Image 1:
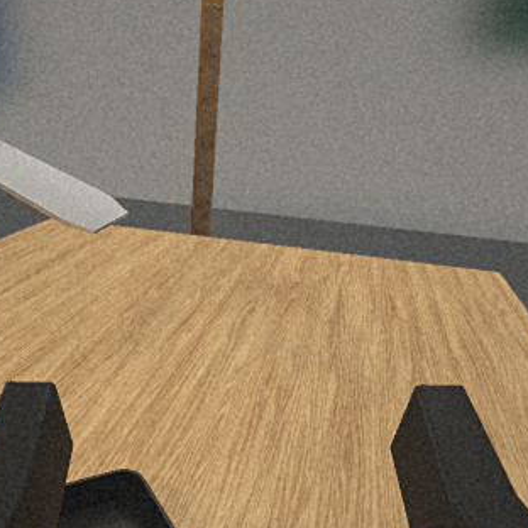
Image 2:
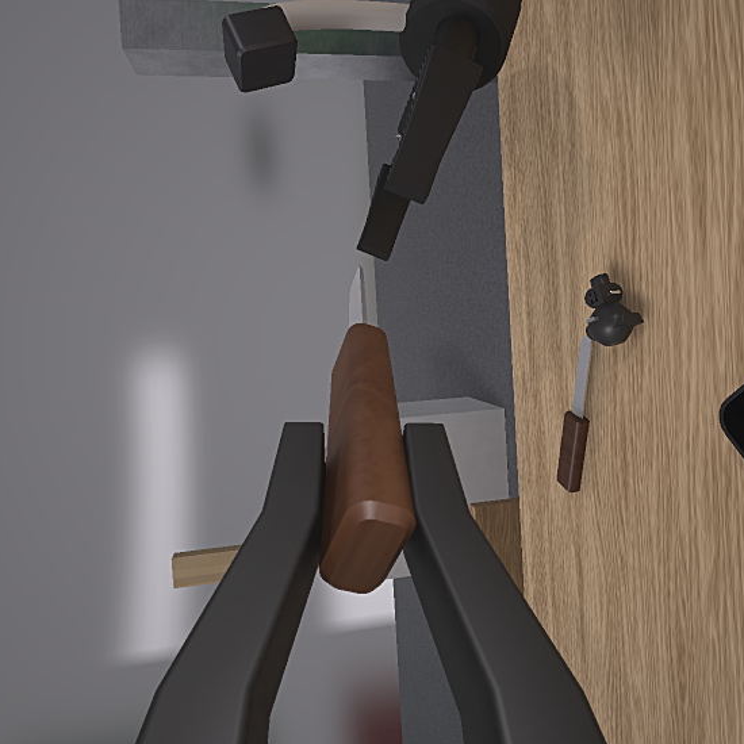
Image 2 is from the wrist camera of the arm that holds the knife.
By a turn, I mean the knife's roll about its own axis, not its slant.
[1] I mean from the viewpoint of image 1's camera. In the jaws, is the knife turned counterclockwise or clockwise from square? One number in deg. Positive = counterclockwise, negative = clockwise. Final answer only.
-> +18

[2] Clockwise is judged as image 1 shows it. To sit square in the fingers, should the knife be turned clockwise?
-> Yes
